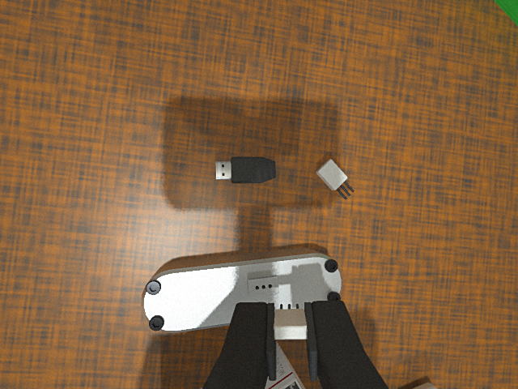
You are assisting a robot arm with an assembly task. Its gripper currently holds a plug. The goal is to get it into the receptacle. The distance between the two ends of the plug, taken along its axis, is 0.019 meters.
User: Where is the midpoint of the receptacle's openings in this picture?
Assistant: (263, 287)
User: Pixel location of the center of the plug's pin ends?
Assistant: (289, 305)
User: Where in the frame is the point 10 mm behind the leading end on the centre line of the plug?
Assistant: (289, 318)
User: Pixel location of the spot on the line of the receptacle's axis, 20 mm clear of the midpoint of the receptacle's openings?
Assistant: (274, 302)
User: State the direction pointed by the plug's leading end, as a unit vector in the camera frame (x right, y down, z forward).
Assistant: [0.08, -0.05, 1.00]
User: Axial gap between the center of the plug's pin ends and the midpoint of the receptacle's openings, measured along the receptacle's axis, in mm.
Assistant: 20.9 mm
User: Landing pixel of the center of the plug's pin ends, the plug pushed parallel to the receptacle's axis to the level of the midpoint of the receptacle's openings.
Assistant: (275, 288)
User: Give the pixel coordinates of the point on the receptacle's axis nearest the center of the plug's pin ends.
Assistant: (275, 303)
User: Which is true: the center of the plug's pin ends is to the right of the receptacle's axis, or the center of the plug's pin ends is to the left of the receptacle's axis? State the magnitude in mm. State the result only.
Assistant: 4.6 mm right
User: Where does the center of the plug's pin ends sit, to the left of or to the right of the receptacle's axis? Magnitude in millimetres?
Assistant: 4.6 mm right
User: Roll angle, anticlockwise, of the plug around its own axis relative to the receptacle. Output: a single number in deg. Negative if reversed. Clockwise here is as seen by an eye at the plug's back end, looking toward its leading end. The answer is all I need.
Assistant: -2
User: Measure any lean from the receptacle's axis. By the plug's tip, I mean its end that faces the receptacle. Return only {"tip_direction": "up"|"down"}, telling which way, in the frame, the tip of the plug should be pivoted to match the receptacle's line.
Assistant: {"tip_direction": "down"}
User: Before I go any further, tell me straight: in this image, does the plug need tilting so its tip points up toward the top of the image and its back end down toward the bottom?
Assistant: No
